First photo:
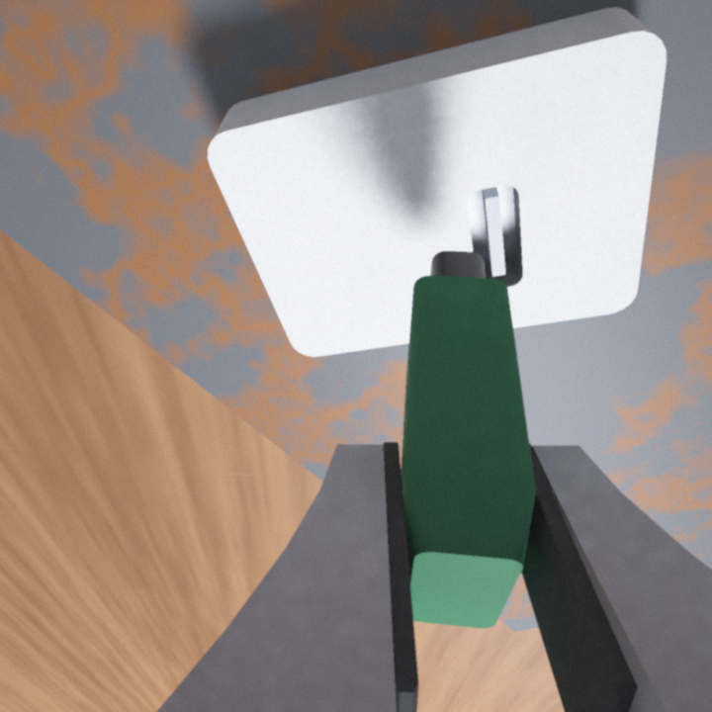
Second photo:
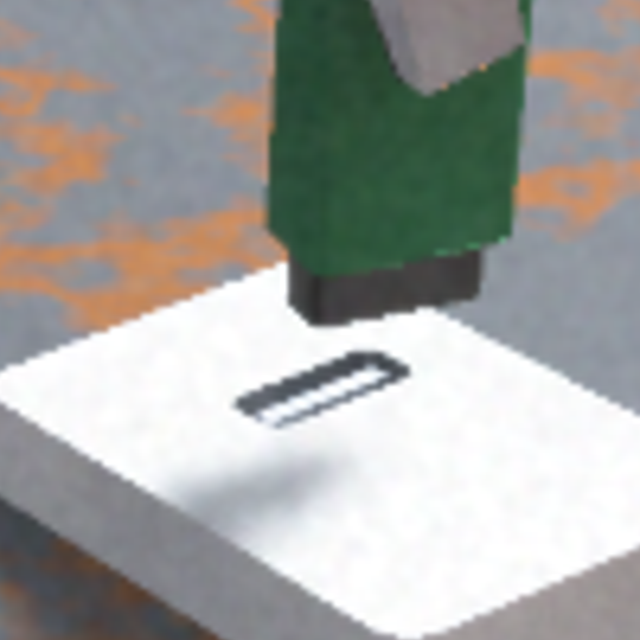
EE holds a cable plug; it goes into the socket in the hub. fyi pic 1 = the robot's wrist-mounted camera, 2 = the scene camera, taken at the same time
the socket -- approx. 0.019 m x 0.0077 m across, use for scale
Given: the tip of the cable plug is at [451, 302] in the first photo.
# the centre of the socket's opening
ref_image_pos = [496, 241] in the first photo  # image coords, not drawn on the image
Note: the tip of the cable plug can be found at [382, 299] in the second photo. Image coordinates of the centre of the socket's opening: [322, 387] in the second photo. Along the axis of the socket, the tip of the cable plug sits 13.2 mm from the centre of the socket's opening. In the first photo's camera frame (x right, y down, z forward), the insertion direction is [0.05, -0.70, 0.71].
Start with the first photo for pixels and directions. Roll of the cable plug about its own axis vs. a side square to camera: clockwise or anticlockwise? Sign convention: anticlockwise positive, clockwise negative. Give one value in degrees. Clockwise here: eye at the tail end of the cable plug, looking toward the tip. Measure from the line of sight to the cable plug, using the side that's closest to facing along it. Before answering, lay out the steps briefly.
Across its tip, its midline runs from [427, 301] to [475, 304]
Square to the camera, that would run from [427, 303] to [476, 301]
So it's rolled about 7° clockwise
=> -7
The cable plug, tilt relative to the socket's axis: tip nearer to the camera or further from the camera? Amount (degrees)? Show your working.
Tip at [451, 302]
30 mm back along its center line: [455, 484]
If it were straight, that would be at [471, 482]
The difference has a component of 1.0 px further from the camera
At about 5.24 px/mm, that's 1.0 / 5.24 = 0.2 mm
Its tail end leans asin(0.2 / 30) = 0° that way
=> 0 deg
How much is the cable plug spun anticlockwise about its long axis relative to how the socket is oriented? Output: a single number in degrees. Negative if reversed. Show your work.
Across its tip, its midline runs from [427, 301] to [475, 304]
Matched to the socket, that would run from [427, 305] to [476, 299]
So it's rolled about 14° clockwise
=> -14
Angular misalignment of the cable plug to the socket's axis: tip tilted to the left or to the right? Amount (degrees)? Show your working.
Tip at [451, 302]
30 mm back along its center line: [455, 484]
If it were straight, that would be at [471, 482]
The difference has a component of 15.7 px to the left
At about 9.47 px/mm, that's 15.7 / 9.47 = 1.7 mm
Its tail end leans asin(1.7 / 30) = 3° that way, so its tip points to the right
=> right, 3 deg
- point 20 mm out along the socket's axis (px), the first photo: [515, 324]
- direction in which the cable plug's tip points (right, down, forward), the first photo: [0.10, -0.71, 0.69]
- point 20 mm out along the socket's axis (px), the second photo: [325, 207]
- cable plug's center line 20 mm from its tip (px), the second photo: [396, 115]
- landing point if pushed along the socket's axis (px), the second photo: [380, 418]
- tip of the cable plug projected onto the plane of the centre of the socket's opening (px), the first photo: [445, 251]
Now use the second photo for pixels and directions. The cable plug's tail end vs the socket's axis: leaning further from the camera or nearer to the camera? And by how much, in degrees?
nearer, 2 deg
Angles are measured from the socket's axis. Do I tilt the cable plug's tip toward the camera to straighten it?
Yes.
